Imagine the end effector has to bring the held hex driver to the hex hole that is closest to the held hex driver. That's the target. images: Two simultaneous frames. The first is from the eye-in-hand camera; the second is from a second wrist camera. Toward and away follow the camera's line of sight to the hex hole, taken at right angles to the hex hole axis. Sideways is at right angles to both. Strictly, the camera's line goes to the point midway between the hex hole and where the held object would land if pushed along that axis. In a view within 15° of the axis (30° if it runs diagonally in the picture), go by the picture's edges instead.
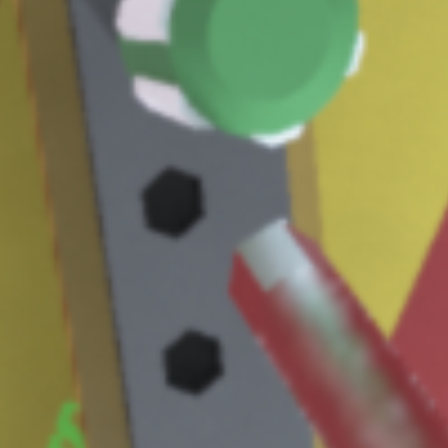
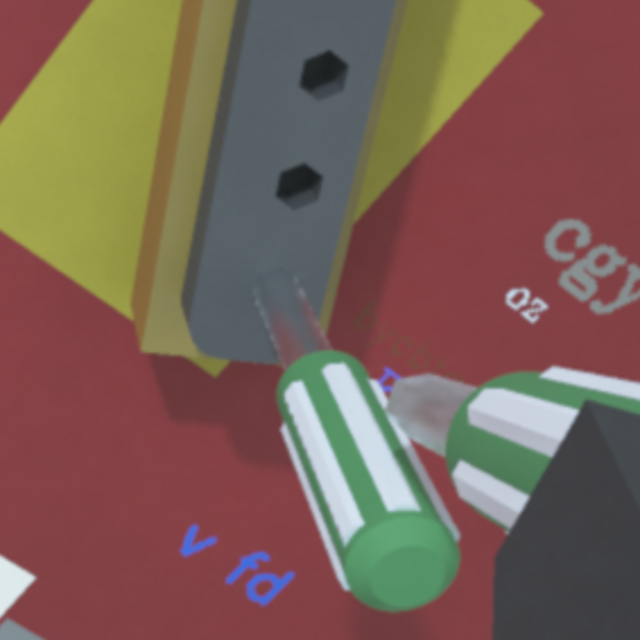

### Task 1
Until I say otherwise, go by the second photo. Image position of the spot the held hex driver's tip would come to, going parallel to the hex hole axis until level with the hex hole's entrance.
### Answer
(297, 195)

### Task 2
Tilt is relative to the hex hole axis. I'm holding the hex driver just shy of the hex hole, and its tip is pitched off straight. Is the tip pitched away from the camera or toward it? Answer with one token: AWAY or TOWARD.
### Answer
AWAY

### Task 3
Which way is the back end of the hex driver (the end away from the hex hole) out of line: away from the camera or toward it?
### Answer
Toward it

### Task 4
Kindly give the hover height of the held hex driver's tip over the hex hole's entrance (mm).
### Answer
89.8

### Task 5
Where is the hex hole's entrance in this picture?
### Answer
(299, 186)

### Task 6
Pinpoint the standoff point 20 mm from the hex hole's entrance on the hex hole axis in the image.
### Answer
(320, 222)

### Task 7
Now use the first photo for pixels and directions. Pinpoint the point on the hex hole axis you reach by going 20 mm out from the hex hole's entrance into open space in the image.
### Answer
(189, 216)

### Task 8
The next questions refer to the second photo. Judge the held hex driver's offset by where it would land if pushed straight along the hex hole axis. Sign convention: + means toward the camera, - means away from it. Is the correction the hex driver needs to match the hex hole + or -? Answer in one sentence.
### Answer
The correction is +.

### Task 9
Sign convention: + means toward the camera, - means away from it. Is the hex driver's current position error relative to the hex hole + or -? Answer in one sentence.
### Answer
The error is -.

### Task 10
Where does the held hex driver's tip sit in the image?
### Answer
(416, 404)

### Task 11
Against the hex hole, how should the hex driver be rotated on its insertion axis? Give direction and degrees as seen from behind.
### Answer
Anticlockwise 11°

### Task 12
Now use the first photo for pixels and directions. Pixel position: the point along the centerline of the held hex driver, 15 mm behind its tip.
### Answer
(321, 340)

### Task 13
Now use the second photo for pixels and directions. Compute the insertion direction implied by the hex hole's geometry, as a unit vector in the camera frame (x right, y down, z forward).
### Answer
[0.00, -0.48, 0.88]

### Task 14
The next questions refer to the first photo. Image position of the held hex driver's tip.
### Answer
(269, 264)

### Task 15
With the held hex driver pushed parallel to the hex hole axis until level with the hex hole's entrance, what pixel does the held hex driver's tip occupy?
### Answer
(171, 189)

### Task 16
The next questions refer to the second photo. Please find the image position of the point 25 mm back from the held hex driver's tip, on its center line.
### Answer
(455, 420)

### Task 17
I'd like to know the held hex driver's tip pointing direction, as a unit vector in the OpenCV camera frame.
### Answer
[0.10, -0.10, 0.99]

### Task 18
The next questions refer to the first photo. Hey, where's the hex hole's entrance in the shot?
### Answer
(173, 203)

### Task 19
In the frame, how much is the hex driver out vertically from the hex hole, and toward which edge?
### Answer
1.8 mm, toward the top edge

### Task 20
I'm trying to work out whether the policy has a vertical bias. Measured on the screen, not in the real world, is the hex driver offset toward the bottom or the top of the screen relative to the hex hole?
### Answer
Top
